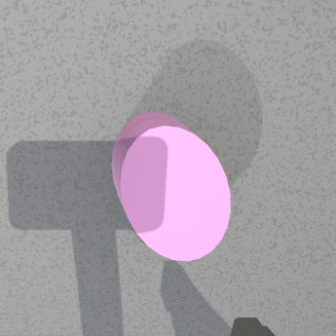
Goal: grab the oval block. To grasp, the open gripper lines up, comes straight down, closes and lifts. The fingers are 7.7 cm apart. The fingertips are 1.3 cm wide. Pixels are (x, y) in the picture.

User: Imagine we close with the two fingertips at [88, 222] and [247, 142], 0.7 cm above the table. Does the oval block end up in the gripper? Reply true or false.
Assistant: true
